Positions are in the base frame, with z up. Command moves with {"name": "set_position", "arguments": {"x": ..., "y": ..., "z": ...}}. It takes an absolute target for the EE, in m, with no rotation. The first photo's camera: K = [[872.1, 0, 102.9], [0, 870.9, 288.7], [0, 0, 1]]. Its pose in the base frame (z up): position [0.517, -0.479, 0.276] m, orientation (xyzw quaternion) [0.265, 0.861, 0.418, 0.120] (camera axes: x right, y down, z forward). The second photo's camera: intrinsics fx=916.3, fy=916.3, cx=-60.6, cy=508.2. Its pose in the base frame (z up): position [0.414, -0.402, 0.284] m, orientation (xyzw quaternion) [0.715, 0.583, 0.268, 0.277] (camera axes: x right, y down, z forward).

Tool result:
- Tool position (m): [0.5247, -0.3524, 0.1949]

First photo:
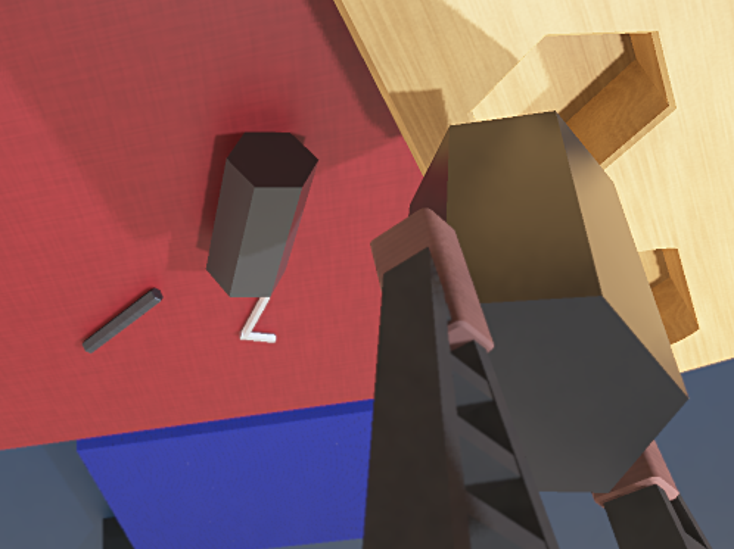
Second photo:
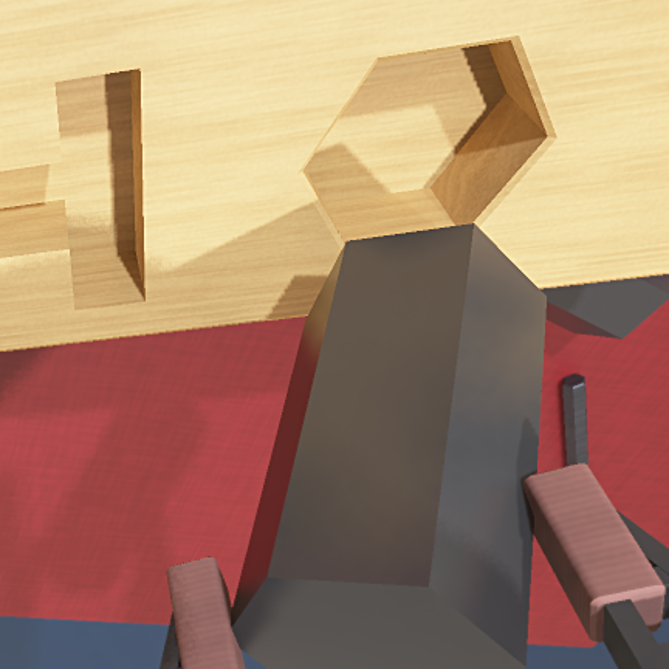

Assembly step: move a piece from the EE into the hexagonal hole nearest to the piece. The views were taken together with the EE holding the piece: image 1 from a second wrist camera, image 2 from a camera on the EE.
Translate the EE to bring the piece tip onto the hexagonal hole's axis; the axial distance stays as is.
{"name": "set_position", "arguments": {"x": 0.5072, "y": -0.3486, "z": 0.1953}}

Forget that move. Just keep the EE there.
{"name": "set_position", "arguments": {"x": 0.5247, "y": -0.3524, "z": 0.1949}}
